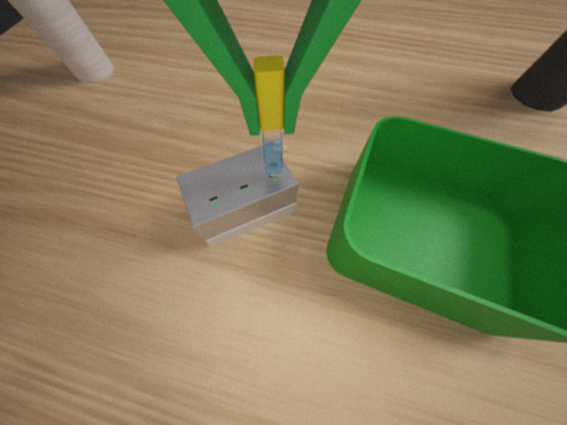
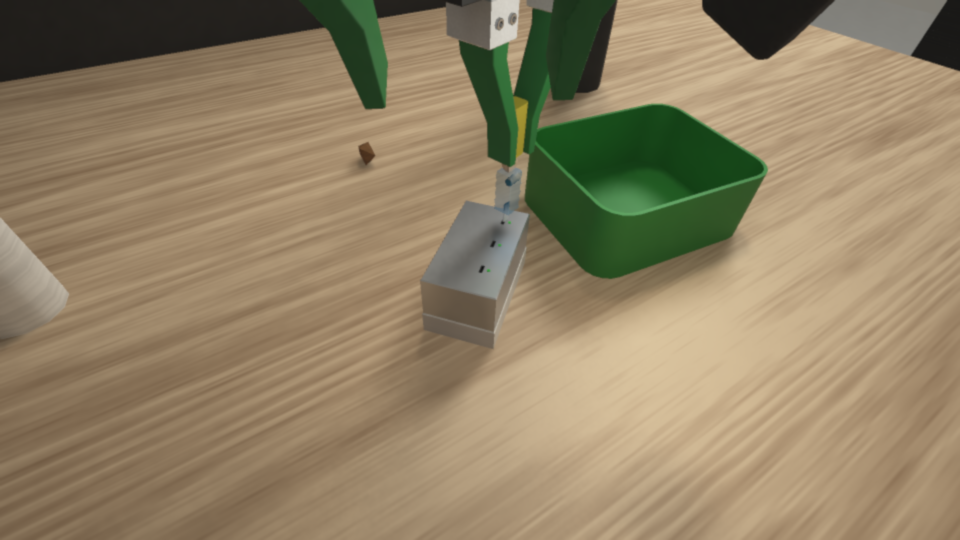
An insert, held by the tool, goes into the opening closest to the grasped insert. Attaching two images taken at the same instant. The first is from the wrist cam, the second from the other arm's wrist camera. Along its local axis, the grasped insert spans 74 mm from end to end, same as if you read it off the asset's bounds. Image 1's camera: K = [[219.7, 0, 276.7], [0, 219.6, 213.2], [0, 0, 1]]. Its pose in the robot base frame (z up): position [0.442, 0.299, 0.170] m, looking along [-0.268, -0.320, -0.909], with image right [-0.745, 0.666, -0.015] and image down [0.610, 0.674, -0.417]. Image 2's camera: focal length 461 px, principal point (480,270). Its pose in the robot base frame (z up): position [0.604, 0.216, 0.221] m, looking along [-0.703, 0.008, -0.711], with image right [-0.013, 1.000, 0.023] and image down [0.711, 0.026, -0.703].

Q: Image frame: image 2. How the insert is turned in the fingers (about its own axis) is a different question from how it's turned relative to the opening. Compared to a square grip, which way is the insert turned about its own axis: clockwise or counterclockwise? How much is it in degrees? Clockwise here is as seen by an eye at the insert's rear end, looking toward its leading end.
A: Unclear from this view: probably between 29.0° clockwise and 7.0° counterclockwise. A closer look or another angle would help.
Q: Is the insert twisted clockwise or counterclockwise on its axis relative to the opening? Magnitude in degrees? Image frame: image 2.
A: Can't tell exactly from this view: probably between 34.0° clockwise and 2.0° counterclockwise. I'd look again from closer, or from another side.
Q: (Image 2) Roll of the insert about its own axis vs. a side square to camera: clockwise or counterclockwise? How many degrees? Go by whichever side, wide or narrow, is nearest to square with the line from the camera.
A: Can't tell exactly from this view: probably between 74.0° clockwise and 27.0° clockwise. I'd look again from closer, or from another side.
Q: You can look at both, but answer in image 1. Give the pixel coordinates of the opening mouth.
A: (272,175)
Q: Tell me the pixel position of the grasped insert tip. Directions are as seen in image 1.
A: (274,175)
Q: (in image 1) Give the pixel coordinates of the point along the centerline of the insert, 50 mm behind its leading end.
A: (271,115)
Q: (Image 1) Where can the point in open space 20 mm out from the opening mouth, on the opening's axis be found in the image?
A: (271,156)
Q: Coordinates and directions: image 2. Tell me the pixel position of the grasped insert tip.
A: (505,219)
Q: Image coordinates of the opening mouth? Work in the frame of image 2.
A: (503,221)
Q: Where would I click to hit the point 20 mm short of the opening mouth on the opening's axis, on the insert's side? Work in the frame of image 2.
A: (505,194)
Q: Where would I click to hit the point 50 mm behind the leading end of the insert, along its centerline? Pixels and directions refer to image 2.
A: (511,145)
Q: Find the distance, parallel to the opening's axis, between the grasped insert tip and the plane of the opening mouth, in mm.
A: 1.2 mm
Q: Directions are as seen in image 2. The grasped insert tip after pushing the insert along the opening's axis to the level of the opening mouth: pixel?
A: (505,221)
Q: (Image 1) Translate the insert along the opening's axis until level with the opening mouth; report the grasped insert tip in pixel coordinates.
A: (274,176)
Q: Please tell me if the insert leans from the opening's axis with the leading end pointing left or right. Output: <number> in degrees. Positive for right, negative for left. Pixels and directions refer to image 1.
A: 0.0
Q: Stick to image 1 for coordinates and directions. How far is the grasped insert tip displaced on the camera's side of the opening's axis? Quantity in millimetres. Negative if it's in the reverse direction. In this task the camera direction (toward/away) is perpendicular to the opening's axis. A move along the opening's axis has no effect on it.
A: 1.0
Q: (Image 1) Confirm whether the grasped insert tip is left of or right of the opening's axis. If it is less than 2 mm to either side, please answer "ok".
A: ok
